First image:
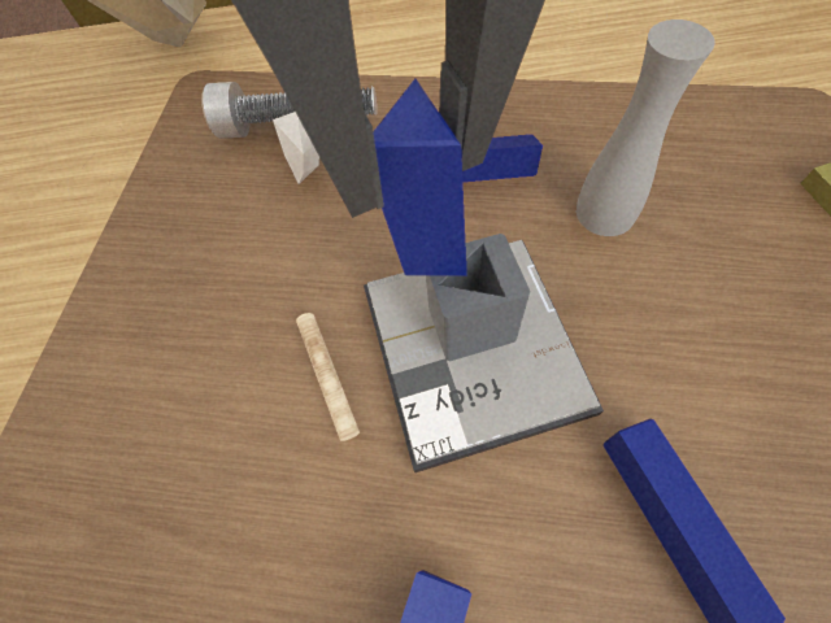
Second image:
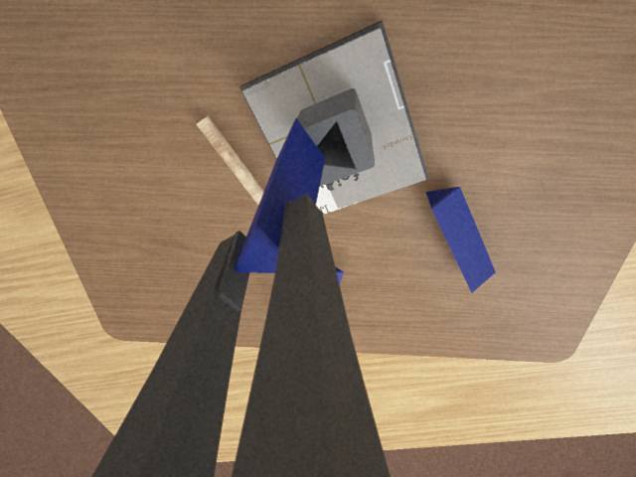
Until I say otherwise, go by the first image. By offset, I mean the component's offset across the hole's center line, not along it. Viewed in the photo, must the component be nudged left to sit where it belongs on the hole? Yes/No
No

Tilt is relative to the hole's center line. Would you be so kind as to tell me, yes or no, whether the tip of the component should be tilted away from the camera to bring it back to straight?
No

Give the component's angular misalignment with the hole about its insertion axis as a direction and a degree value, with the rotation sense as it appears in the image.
anticlockwise 10 deg

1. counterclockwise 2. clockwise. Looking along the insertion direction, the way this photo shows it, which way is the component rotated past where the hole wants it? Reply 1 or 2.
1

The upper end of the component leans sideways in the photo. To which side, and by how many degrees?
Left, 2°

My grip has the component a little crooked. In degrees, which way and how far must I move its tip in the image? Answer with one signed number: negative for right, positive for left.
2°

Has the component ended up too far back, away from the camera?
Yes
